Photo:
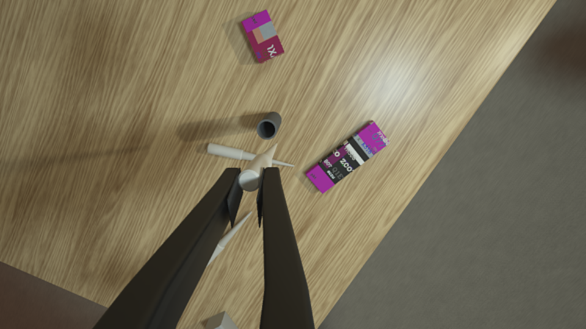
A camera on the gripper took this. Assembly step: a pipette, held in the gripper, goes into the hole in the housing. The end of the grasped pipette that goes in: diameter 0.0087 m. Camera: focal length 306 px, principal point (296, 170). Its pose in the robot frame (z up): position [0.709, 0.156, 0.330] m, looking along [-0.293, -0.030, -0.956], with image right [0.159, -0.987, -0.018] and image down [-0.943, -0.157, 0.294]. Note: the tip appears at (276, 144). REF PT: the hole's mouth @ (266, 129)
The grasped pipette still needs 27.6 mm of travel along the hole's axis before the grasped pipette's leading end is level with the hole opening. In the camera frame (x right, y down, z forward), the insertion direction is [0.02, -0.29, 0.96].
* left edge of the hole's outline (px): (258, 129)
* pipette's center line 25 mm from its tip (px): (270, 151)
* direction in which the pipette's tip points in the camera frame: [0.08, -0.28, 0.96]
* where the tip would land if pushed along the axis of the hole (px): (278, 137)
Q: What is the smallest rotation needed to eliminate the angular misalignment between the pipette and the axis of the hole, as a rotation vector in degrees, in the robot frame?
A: [3, 0, 0]
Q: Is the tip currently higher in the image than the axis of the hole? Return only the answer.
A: no
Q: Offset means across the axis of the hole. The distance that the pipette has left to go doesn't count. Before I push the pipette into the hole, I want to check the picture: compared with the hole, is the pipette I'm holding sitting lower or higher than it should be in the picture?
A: lower
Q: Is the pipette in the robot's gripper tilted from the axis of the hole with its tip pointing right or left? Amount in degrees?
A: right, 3°
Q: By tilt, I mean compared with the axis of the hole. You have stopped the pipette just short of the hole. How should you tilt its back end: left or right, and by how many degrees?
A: Right, 3°
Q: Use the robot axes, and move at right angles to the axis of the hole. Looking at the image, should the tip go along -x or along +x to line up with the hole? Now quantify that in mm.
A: +x, 4.6 mm
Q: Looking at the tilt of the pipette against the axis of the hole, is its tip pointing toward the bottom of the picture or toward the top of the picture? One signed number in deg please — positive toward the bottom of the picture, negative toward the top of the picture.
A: 1
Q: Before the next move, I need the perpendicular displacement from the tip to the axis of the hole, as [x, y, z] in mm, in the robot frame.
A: [4.6, 10.7, 0.0]
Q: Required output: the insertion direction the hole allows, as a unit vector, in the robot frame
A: [0.00, 0.00, -1.00]
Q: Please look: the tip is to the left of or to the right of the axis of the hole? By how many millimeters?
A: right, 9.8 mm
